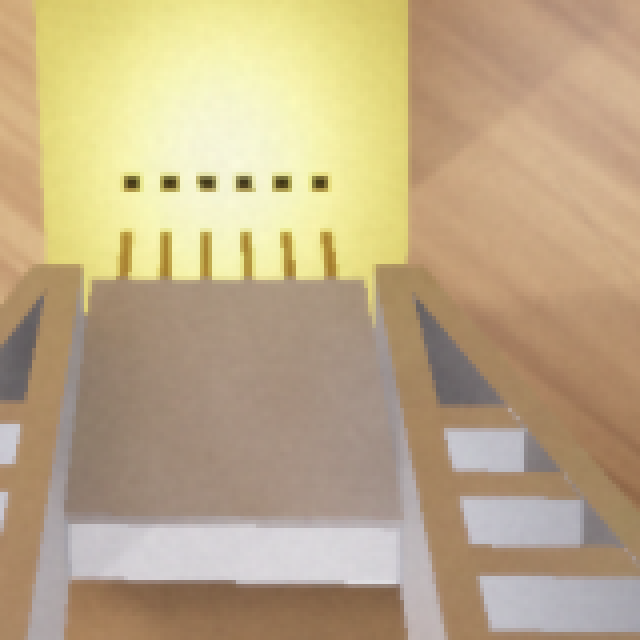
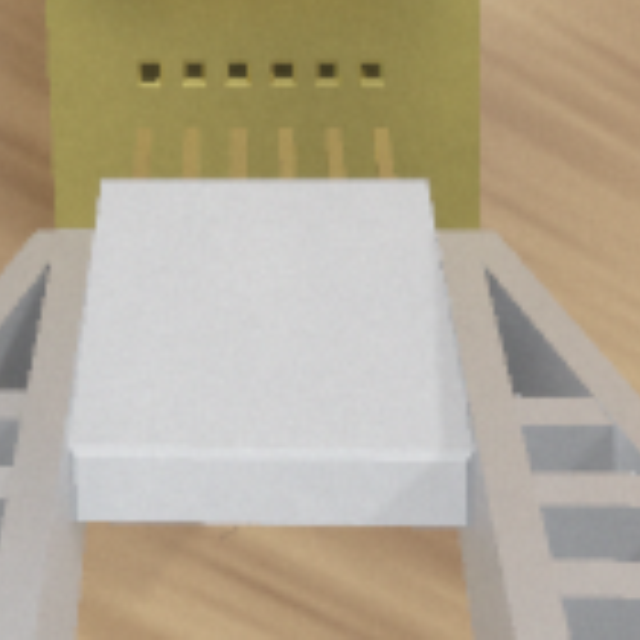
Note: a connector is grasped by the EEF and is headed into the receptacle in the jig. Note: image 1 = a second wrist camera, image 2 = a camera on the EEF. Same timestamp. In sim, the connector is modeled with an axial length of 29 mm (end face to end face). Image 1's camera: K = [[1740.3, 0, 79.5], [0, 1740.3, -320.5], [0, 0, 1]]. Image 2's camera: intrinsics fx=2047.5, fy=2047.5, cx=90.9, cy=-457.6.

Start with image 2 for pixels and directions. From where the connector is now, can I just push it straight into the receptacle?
Yes. It's lined up and straight, so push it straight in.
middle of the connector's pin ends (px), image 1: (226, 235)
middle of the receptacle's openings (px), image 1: (225, 182)
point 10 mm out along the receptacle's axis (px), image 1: (227, 262)
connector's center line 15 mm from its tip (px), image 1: (229, 377)
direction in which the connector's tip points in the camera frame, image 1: [0.07, -0.22, 0.97]
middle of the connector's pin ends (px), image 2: (262, 134)
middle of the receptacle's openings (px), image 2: (260, 73)
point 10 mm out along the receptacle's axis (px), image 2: (262, 162)
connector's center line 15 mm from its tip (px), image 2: (265, 293)
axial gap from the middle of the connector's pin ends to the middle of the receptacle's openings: 6.9 mm
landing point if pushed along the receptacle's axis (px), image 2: (261, 74)
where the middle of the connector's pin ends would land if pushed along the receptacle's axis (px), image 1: (225, 181)
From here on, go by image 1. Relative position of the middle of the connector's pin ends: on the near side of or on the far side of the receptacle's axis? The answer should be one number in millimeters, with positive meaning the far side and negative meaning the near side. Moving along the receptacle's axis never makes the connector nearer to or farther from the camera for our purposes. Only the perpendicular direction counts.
-0.1
